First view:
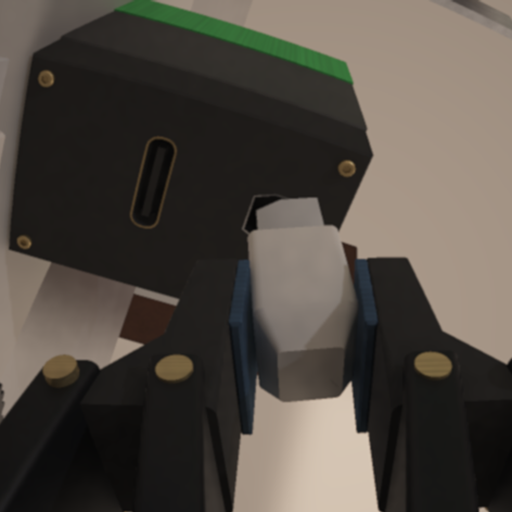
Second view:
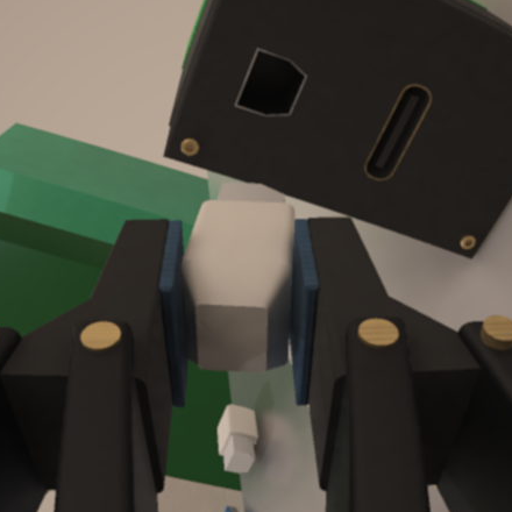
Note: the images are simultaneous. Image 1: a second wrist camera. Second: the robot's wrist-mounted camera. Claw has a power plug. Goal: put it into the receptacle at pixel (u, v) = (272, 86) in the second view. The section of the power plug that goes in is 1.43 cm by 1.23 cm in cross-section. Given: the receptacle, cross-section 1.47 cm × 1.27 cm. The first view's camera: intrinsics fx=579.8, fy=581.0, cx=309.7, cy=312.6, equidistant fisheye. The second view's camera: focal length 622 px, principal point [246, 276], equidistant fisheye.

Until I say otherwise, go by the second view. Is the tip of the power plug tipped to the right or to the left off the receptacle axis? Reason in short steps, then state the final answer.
Tip at [253, 216]
30 mm back along its center line: [239, 297]
If it were straight, that would be at [258, 312]
The difference has a component of 17.4 px to the left
At about 6.26 px/mm, that's 17.4 / 6.26 = 2.8 mm
Its tail end leans asin(2.8 / 30) = 5° that way, so its tip points to the right
=> Right
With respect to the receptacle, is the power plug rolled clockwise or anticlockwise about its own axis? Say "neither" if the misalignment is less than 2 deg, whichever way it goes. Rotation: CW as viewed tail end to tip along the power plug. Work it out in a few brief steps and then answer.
Across its tip, its midline runs from [223, 214] to [284, 217]
Matched to the receptacle, that would run from [225, 205] to [282, 226]
So it's rolled about 21° anticlockwise
=> Anticlockwise
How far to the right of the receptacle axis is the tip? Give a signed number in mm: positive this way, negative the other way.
-6.8
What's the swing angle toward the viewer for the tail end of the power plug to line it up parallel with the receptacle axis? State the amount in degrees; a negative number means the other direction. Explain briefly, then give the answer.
Tip at [253, 216]
30 mm back along its center line: [239, 297]
If it were straight, that would be at [258, 312]
The difference has a component of 15.3 px toward the viewer
At about 4.86 px/mm, that's 15.3 / 4.86 = 3.1 mm
Its tail end leans asin(3.1 / 30) = 6° that way, so its tip points away from the viewer
=> -6
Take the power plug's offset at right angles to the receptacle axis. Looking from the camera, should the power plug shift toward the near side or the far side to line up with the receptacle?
Near side
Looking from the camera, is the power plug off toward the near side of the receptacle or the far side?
Far side
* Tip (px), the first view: [287, 228]
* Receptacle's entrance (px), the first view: [271, 219]
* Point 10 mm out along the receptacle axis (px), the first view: [269, 237]
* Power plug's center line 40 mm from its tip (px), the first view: [310, 370]
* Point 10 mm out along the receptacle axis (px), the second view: [274, 101]
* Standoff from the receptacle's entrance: 33.9 mm
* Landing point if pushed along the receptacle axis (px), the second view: [250, 145]
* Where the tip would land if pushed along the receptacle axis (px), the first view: [289, 166]
